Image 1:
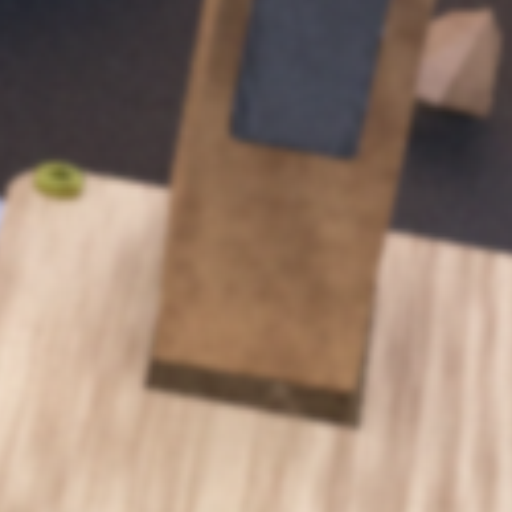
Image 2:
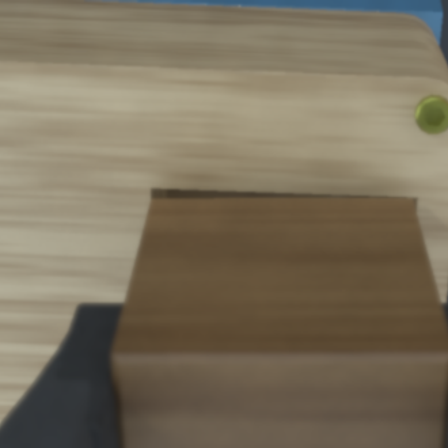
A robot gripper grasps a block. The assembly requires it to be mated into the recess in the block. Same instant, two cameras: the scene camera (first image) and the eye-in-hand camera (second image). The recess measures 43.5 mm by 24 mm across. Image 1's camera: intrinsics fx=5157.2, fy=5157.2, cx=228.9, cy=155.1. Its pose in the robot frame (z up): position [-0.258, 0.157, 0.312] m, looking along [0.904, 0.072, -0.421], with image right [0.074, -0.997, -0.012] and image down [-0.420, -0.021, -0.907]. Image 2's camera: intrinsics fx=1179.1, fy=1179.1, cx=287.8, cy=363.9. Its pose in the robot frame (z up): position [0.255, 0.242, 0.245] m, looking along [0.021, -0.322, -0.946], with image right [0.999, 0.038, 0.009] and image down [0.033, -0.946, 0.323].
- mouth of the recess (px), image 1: [265, 319]
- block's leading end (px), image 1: [257, 294]
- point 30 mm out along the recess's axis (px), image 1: [313, 80]
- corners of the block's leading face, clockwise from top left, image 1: [175, 202], [350, 231], [345, 392], [159, 361]
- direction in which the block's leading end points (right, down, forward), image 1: [-0.17, 0.89, 0.42]
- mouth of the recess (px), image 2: [281, 260]
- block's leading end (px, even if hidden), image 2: [282, 259]
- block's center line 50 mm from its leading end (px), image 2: [283, 420]
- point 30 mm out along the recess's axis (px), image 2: [281, 346]
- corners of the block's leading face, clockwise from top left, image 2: [157, 201], [406, 201], [400, 314], [164, 315]
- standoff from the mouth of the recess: 3 mm
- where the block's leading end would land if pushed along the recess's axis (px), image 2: [282, 252]
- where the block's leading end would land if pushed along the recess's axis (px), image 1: [253, 317]
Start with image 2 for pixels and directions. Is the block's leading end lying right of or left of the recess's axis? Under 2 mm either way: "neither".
neither
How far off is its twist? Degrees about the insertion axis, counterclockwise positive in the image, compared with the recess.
+2
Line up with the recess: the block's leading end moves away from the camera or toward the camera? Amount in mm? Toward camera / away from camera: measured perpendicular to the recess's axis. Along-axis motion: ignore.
away, 1 mm
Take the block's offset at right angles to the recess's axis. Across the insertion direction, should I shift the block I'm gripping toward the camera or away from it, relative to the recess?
I should shift it away from the camera.
